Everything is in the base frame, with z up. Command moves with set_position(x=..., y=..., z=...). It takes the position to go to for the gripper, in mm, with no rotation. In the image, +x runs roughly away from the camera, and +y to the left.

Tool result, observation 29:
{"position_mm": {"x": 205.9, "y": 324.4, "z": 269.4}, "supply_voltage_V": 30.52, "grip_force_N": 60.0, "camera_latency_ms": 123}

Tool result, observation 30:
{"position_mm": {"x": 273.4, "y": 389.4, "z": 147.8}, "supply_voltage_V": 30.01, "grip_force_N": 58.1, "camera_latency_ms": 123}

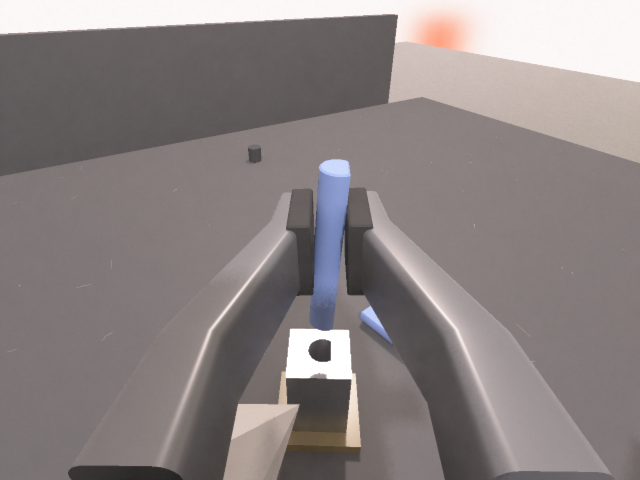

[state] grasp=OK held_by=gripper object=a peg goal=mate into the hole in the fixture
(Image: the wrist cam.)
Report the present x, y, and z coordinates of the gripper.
{"x": 273.4, "y": 389.4, "z": 147.8}
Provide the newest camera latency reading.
123 ms
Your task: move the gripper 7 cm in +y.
set_position(x=273.4, y=459.4, z=147.8)
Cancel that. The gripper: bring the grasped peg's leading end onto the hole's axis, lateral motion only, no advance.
set_position(x=274.7, y=389.5, z=147.8)
